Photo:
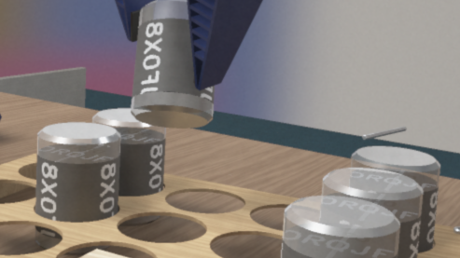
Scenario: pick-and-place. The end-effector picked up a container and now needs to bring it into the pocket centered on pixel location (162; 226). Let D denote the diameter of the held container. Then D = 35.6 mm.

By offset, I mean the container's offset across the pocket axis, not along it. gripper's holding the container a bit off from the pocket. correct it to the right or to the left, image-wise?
to the left
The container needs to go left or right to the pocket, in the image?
Left
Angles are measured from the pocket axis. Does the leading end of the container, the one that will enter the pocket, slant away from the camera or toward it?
toward
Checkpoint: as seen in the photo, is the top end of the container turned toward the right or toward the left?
right
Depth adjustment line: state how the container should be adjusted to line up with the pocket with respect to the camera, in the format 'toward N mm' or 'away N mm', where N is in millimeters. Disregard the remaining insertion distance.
toward 18.4 mm
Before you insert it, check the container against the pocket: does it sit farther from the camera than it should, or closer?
Farther
